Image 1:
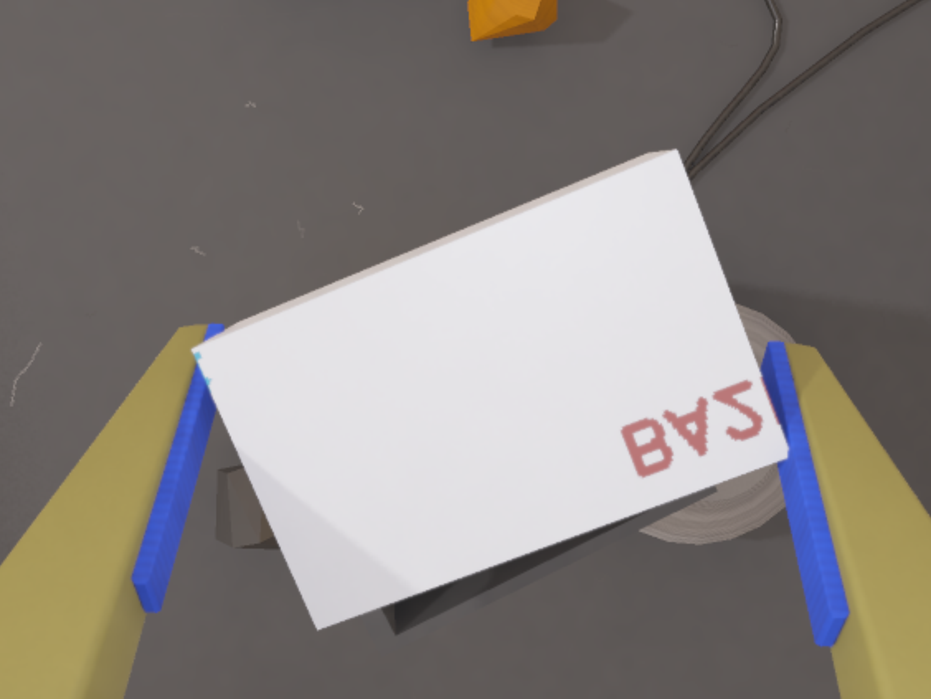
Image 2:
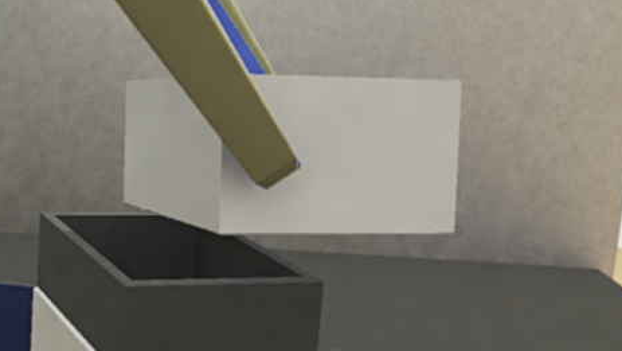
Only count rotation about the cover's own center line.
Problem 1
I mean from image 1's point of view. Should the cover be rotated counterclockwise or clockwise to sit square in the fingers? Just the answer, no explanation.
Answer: Clockwise
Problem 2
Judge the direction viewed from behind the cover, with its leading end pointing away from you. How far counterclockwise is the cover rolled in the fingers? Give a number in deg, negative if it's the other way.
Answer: 24
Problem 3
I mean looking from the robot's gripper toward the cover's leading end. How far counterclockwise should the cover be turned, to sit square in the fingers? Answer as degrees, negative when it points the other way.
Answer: -24
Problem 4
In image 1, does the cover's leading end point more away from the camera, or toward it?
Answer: Away
